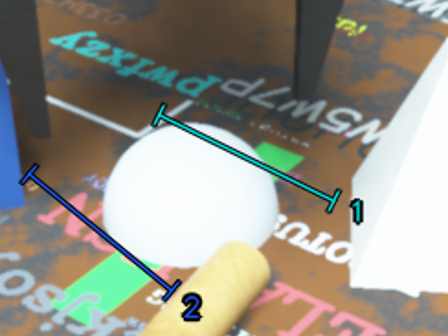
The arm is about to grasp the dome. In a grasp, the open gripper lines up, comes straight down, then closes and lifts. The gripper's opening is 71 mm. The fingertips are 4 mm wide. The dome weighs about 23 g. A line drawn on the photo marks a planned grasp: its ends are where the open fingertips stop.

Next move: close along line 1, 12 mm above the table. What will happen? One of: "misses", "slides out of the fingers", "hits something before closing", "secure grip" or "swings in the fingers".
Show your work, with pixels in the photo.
Open fingertips: (159, 114) and (333, 201)
Way in: clear.
The fingers overlap it by 8 mm from their tips.
They meet a corner or a slope.
That's too steep for friction to hold.
Answer: slides out of the fingers
